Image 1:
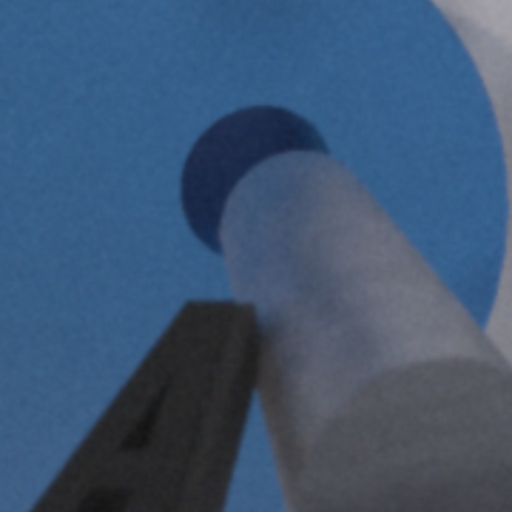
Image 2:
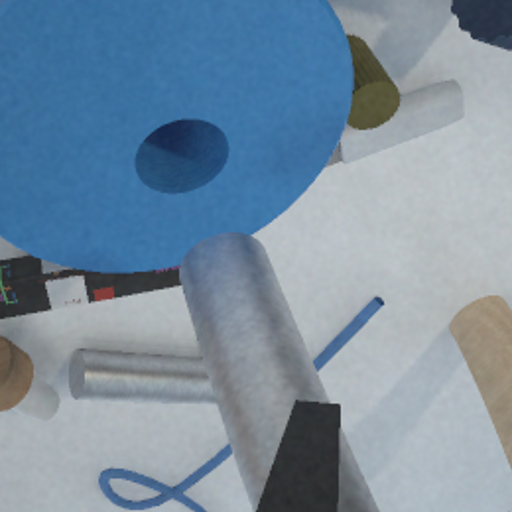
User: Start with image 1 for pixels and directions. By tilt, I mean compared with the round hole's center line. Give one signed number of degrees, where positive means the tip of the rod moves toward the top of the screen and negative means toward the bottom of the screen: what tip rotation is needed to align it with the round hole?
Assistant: -1.8
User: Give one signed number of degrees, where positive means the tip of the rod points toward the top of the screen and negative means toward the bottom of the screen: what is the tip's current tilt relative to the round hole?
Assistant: 1.8
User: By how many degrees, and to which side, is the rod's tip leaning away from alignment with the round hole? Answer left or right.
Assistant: 4.8 degrees, right
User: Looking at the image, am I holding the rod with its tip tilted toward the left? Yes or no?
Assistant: No
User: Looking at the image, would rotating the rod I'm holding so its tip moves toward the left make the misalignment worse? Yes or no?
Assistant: No
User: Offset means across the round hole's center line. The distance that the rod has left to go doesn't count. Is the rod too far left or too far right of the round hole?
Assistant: left
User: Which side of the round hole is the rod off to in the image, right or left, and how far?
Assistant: Left, 1.5 mm
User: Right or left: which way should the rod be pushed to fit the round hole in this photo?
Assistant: It should be pushed to the right.
